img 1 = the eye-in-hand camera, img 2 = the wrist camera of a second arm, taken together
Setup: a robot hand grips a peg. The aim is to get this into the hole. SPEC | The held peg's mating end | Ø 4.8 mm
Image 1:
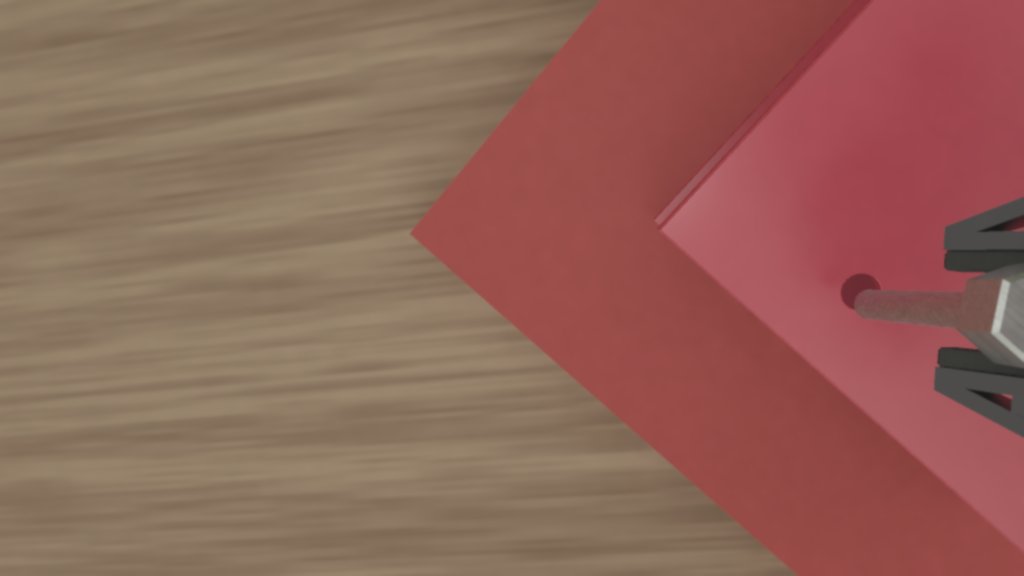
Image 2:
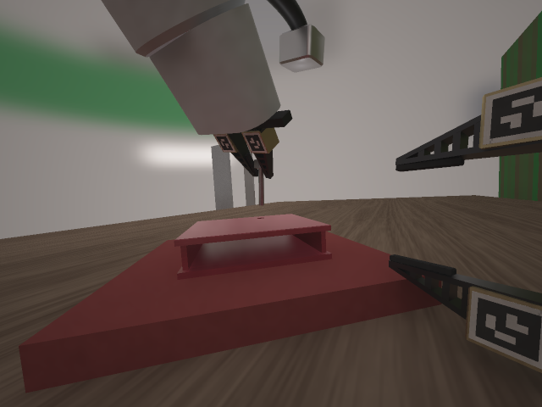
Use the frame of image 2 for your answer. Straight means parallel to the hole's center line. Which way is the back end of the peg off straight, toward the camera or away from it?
Toward the camera, by 13°.

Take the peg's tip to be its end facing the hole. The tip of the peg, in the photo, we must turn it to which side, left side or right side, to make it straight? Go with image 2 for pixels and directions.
right

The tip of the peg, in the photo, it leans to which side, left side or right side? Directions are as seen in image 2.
left

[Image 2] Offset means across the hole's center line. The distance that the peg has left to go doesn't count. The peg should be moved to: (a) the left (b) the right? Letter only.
a

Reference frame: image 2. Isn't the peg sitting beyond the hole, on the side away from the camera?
Yes

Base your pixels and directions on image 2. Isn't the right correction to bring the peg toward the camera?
Yes

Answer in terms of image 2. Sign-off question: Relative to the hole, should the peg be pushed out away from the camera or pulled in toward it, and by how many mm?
In toward the camera, 1.5 mm
